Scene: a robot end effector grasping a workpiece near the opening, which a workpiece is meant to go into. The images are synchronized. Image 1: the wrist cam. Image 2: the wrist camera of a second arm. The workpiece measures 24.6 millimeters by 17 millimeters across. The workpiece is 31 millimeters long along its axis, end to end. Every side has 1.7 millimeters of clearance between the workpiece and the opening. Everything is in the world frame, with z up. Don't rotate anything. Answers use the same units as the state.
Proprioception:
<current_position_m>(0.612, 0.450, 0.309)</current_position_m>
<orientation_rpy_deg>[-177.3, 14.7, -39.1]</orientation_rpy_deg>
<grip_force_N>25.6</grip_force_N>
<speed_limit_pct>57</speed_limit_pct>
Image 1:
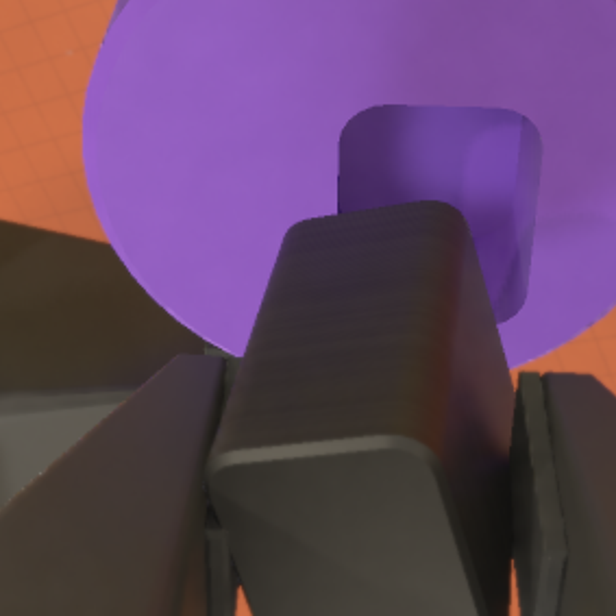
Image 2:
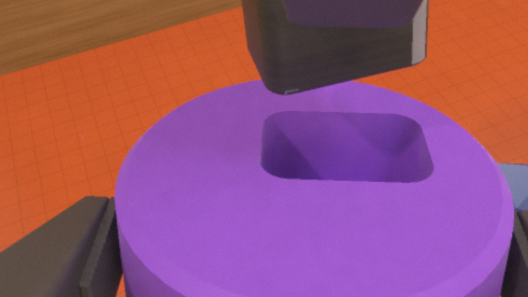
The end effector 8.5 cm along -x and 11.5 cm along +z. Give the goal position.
(0.527, 0.450, 0.424)
